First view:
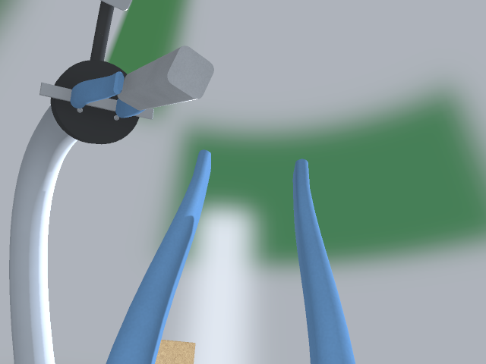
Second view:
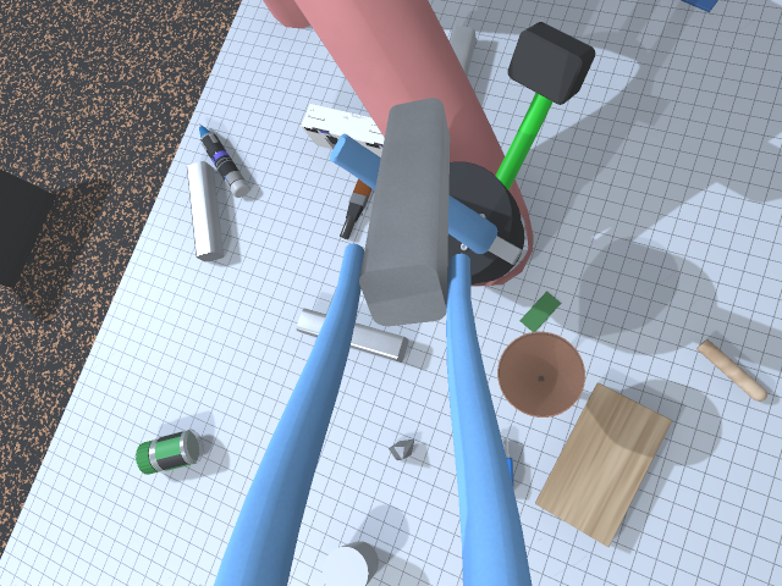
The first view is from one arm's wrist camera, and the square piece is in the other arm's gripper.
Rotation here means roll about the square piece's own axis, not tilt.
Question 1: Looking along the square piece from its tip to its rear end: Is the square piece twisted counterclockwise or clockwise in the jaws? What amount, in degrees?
17° clockwise
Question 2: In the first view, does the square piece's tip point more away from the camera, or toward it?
Toward
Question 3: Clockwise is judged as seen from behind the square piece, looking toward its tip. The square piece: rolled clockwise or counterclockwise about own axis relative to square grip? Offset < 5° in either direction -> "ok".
Counterclockwise
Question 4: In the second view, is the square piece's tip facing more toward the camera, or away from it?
Away
